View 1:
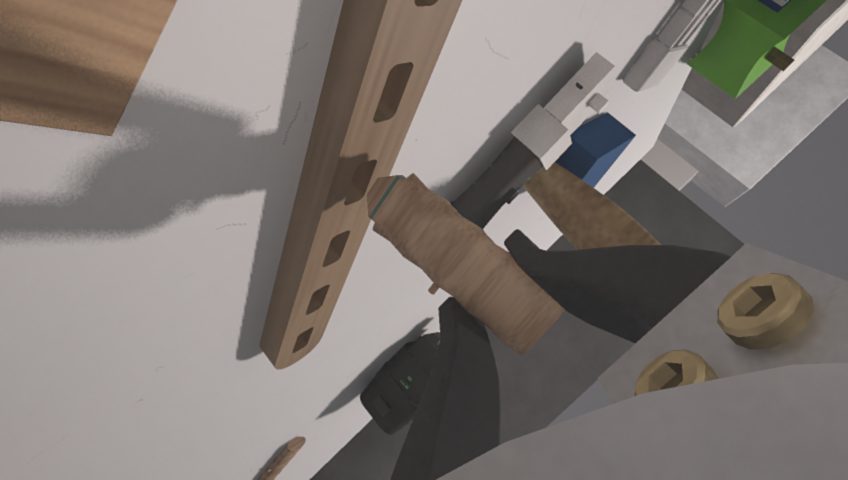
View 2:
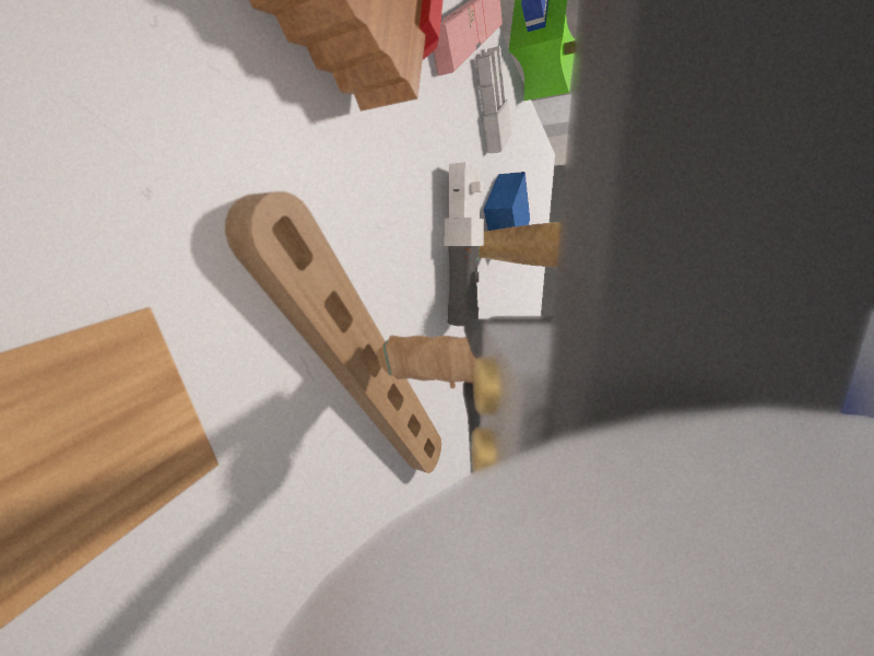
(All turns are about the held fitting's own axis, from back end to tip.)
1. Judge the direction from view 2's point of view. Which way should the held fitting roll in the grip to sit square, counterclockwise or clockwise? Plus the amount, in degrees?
10.8° clockwise
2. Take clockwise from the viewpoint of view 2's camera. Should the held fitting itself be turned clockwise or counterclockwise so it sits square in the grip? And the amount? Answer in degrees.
10.8° clockwise
